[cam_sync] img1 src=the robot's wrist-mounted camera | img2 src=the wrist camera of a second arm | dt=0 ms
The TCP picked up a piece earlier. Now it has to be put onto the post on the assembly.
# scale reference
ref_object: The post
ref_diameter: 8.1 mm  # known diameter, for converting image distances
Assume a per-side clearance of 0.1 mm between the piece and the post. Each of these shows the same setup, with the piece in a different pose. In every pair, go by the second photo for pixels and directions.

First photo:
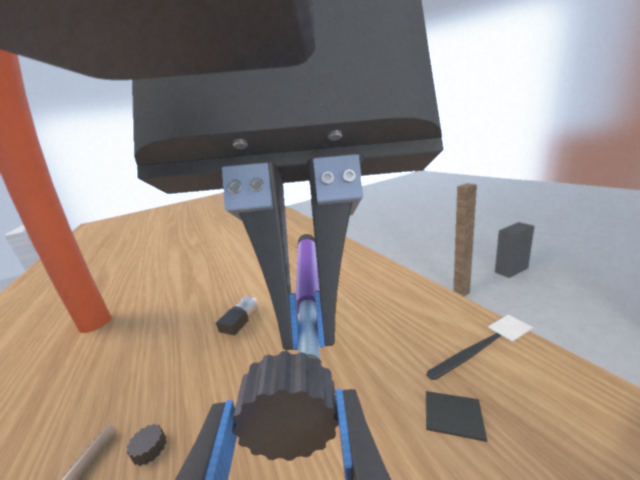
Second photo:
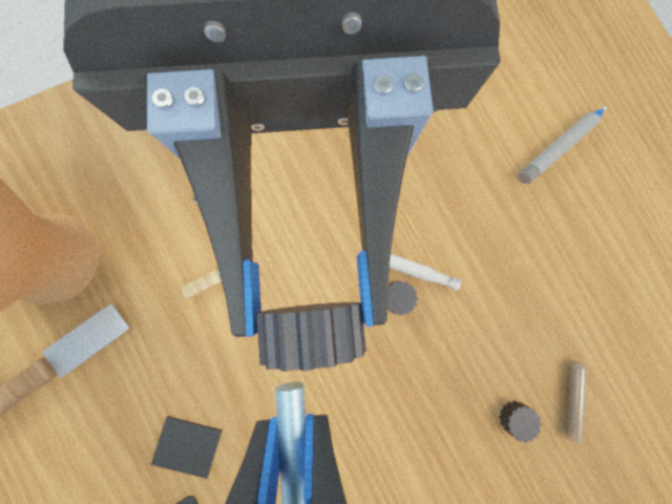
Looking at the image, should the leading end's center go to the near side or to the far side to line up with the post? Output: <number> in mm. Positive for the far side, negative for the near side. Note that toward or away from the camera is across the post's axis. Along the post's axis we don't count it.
-0.7

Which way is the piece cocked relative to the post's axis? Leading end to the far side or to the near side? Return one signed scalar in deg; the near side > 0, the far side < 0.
0

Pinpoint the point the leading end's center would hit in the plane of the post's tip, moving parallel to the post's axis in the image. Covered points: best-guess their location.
(315, 382)

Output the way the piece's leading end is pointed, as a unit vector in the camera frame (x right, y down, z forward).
[0.09, 0.99, -0.11]

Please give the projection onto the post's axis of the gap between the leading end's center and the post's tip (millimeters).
7.5

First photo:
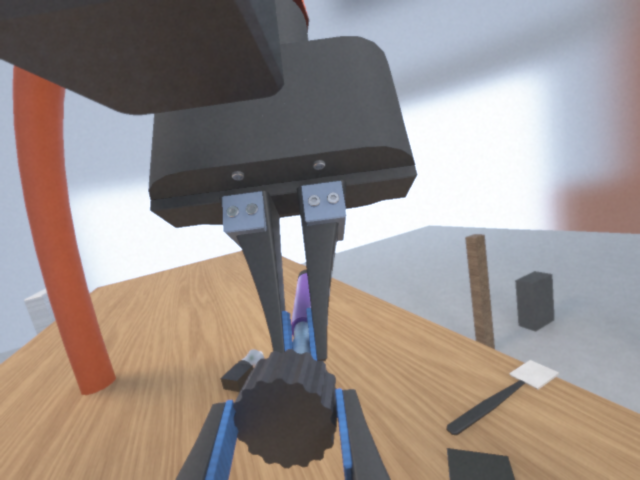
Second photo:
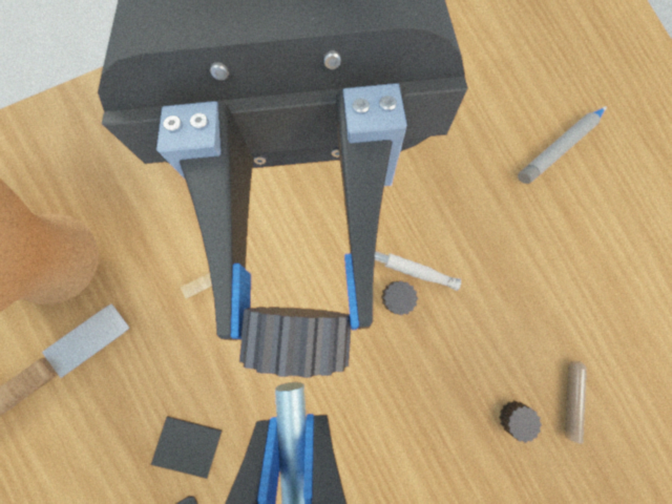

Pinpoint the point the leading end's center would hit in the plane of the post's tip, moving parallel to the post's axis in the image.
(296, 385)

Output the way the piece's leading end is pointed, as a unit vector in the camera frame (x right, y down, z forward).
[-0.07, 0.99, -0.11]

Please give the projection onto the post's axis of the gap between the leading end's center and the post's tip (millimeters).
6.7

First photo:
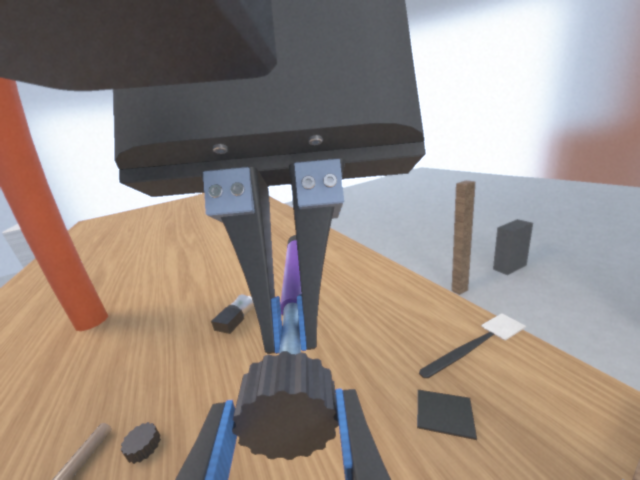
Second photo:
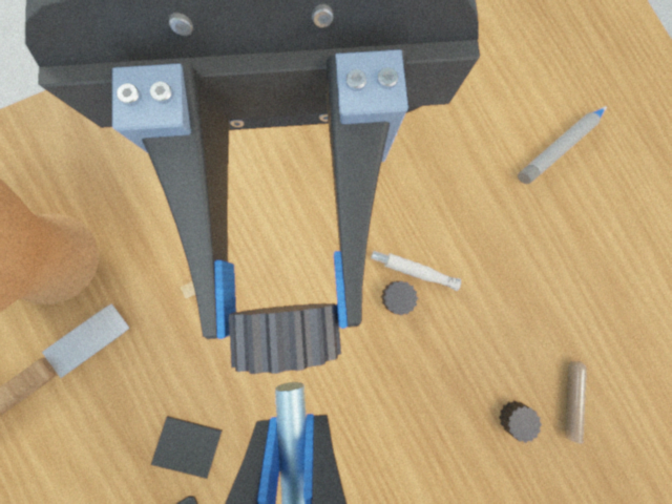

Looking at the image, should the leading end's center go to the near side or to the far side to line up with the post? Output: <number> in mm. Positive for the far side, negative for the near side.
0.0

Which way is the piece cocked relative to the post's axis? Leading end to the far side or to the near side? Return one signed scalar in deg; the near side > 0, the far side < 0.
0

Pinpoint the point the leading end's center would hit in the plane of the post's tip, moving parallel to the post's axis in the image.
(289, 386)

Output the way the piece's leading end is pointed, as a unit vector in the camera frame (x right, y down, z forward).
[0.08, 0.99, -0.11]

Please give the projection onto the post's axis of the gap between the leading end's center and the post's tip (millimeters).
7.9
